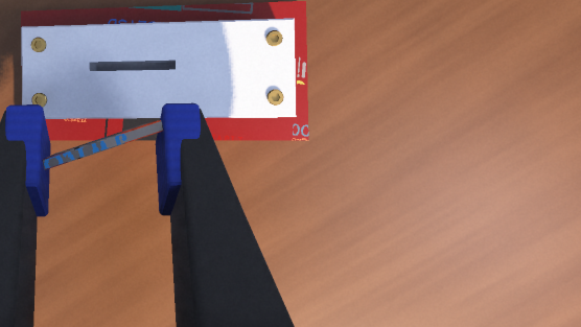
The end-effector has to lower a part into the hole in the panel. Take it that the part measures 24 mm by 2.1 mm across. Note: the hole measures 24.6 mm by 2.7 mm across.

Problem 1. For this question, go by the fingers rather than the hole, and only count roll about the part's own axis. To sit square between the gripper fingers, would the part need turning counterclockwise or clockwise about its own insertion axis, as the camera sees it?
Clockwise
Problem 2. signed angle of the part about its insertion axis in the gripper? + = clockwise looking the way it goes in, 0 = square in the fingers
-18°
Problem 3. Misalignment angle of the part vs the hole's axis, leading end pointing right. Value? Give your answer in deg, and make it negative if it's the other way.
-8
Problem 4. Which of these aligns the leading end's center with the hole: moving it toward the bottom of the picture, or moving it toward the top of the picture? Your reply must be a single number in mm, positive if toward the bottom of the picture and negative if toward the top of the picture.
-20
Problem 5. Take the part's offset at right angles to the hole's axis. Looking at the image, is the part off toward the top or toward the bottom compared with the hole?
It's off toward the bottom of the image.
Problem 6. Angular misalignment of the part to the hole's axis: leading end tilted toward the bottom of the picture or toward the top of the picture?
down
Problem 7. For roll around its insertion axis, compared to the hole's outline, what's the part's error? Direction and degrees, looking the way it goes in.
Counterclockwise 18°
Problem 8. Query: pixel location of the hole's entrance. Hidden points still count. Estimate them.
(132, 65)
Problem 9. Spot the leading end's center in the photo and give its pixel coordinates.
(103, 142)
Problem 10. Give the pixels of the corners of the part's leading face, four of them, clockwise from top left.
(54, 153), (148, 122), (151, 130), (57, 161)
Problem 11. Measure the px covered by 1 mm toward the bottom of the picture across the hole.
3.5
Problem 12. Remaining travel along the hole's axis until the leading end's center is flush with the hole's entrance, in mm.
Hard to tell when looking along the axis: about 21 to 39 mm. A side view would settle it.
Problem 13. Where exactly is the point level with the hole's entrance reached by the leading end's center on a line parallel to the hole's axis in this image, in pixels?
(115, 134)
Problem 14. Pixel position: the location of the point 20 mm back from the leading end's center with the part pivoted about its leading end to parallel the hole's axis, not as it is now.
(89, 150)
